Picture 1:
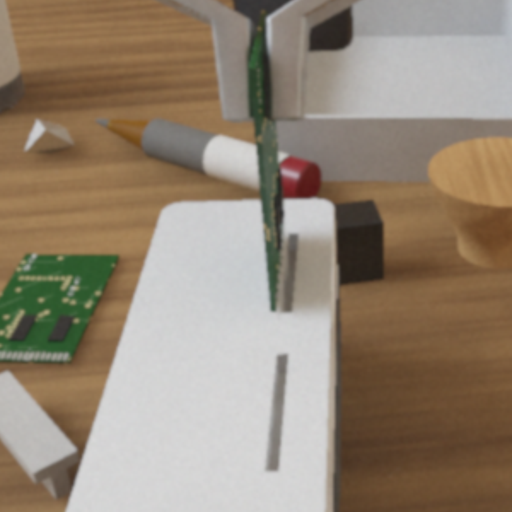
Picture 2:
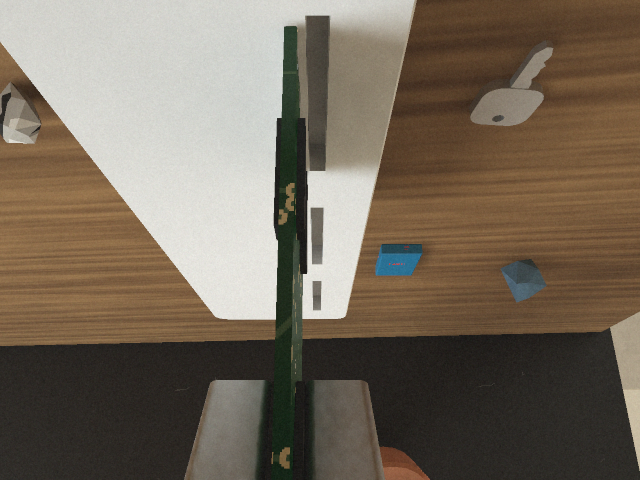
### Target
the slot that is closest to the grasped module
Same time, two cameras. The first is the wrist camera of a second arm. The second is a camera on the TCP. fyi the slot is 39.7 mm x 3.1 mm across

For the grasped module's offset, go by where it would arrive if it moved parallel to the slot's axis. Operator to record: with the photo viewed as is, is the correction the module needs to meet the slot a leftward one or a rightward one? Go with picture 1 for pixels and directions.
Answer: Rightward

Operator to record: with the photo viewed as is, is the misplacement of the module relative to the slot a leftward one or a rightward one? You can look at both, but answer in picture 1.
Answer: Leftward

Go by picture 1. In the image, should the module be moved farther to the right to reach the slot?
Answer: Yes
